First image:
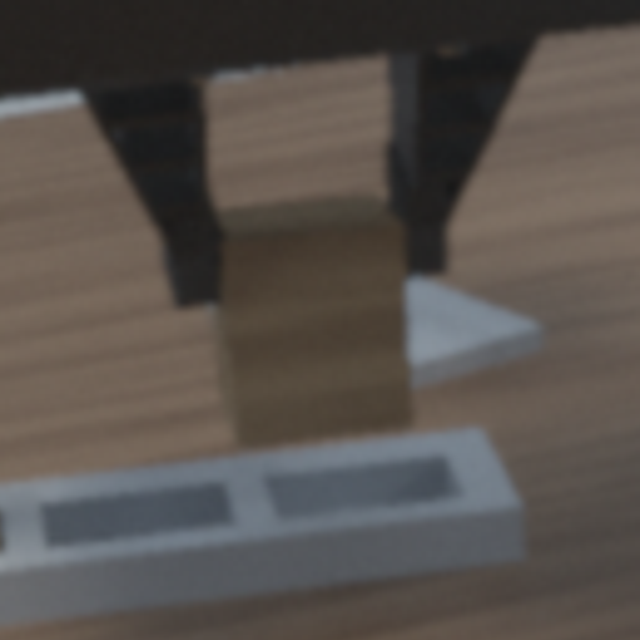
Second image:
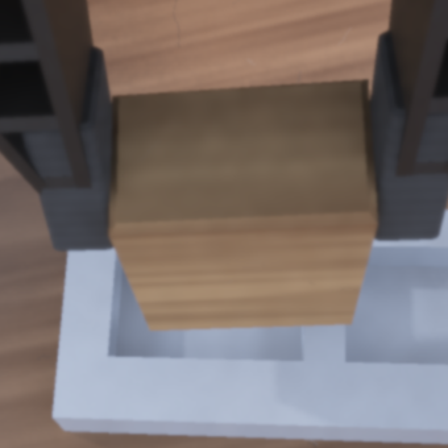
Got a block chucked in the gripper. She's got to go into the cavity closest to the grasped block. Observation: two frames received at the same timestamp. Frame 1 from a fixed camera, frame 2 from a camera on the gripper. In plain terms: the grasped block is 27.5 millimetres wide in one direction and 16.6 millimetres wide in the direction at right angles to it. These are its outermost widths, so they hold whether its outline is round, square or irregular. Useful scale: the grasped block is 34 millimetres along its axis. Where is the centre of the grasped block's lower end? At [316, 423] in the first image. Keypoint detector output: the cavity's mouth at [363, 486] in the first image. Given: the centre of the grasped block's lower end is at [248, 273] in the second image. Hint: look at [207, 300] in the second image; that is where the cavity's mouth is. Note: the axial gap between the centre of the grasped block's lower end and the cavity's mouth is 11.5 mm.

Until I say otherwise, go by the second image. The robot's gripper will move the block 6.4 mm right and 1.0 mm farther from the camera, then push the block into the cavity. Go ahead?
Not yet. That move goes the wrong way. Twist the block 3 deg clockwise, as seen from its upper end. Move the block 6.4 mm left and 1.0 mm farther from the camera. Then push it straight in.
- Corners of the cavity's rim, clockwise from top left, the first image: [263, 476], [445, 454], [466, 497], [277, 520]
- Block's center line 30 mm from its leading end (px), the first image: [304, 238]
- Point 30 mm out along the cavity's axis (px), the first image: [349, 307]
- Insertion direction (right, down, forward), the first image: [0.05, 0.91, 0.42]
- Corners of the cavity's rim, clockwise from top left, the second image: [116, 243], [305, 245], [303, 361], [107, 356]
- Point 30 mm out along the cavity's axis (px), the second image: [193, 211]
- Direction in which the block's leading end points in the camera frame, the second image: [0.12, 0.27, 0.96]
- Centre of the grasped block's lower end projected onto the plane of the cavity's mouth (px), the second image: [249, 303]
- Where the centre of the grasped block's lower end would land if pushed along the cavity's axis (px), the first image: [322, 490]
